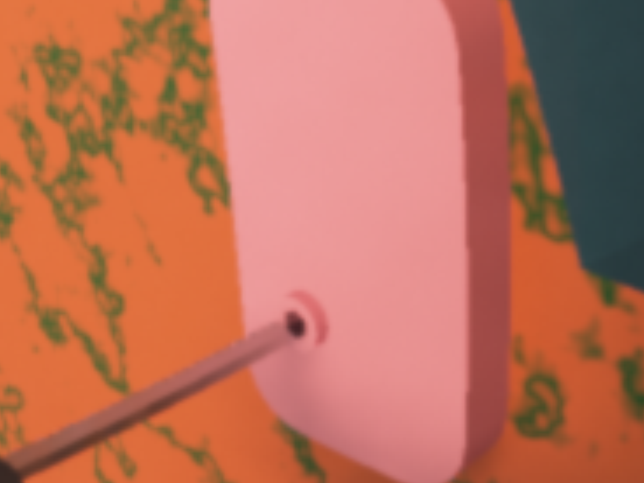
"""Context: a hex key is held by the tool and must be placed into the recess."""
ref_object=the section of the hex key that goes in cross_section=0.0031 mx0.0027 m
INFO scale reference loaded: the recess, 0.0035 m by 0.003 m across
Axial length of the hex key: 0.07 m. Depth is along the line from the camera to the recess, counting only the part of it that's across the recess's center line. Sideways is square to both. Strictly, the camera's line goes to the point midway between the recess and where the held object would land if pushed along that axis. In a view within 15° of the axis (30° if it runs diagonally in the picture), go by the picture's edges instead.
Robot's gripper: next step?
It's lined up and straight, so slide it straight in.
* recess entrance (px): [295, 324]
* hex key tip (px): [281, 332]
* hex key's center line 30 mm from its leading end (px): [40, 455]
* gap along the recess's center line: 2.1 mm
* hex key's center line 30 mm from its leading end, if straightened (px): [40, 455]
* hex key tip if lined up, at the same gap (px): [280, 332]
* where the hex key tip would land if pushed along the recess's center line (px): [295, 324]
